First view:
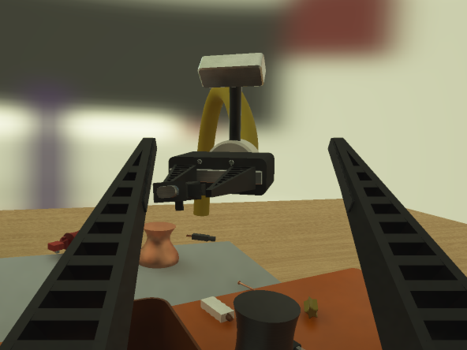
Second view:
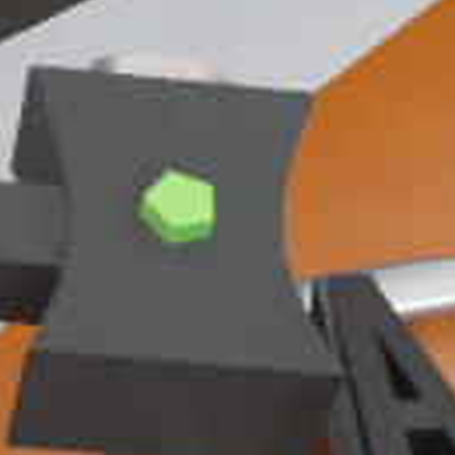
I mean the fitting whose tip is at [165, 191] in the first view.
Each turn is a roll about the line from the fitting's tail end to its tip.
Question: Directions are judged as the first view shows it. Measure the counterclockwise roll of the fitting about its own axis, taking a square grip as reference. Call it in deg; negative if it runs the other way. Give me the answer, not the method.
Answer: 7
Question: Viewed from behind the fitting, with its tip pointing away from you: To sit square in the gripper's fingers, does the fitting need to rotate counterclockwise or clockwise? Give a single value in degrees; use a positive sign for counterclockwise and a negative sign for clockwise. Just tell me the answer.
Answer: 7
